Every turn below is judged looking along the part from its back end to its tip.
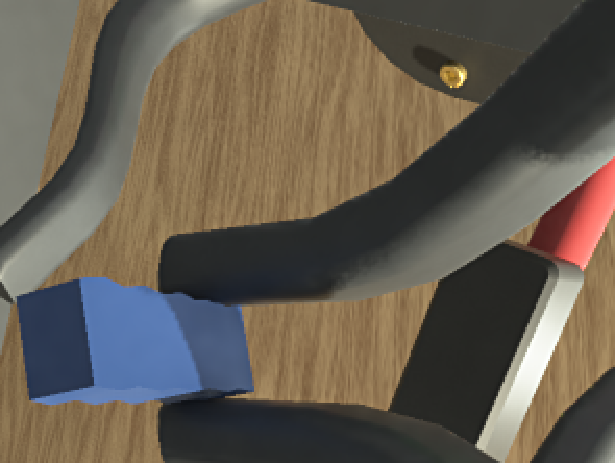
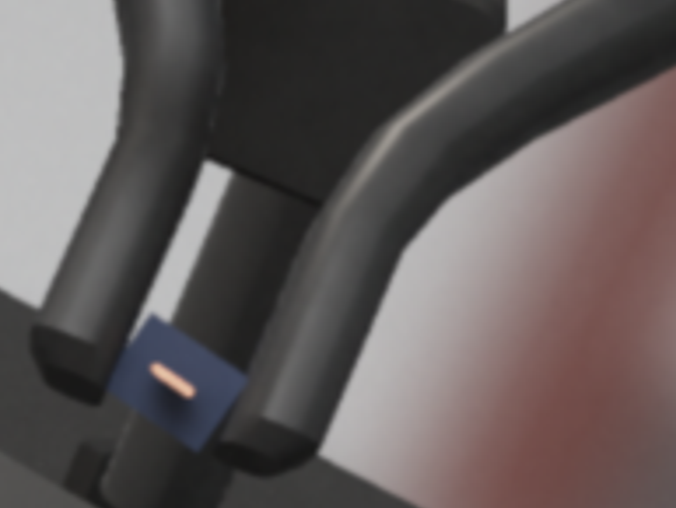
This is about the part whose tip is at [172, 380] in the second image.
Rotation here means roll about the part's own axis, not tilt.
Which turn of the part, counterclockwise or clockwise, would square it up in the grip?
clockwise
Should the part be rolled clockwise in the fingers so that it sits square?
yes
